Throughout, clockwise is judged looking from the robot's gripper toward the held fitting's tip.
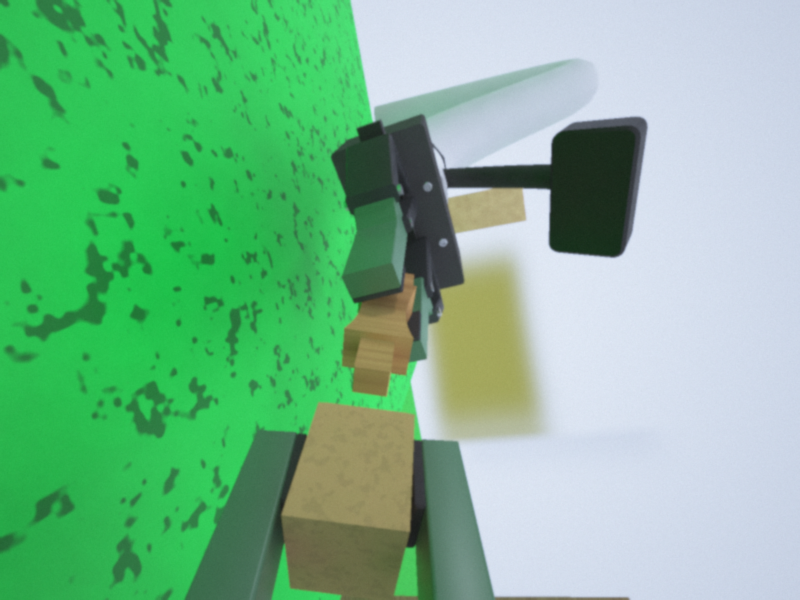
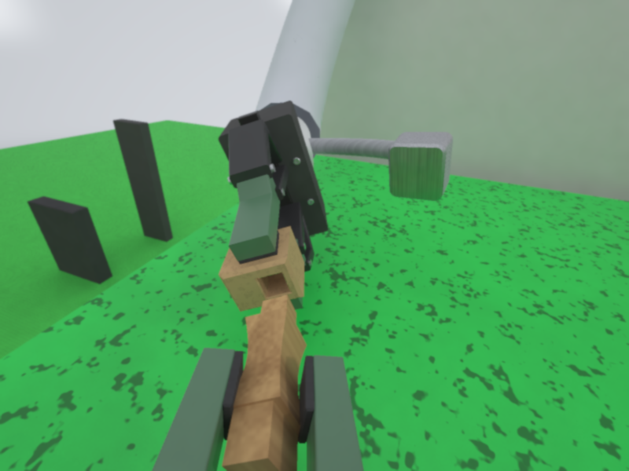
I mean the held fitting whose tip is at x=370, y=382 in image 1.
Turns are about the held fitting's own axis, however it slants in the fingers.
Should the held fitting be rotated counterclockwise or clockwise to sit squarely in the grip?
Clockwise
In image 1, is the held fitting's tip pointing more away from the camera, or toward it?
Toward
